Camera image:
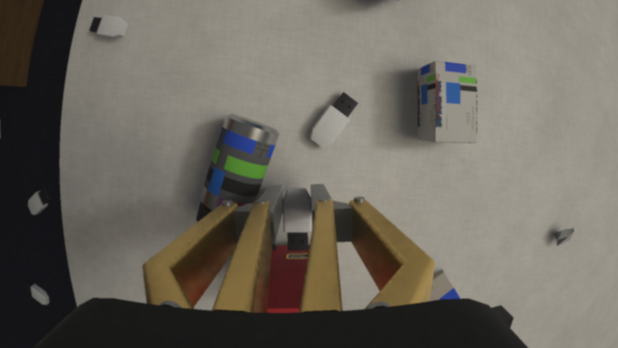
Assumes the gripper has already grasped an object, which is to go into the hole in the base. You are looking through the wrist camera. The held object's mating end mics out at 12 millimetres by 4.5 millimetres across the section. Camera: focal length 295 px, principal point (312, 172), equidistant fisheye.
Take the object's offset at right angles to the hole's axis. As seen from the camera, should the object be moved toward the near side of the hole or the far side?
far
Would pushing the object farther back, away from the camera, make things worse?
No
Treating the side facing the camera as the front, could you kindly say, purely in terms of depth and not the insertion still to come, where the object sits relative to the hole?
In front of it
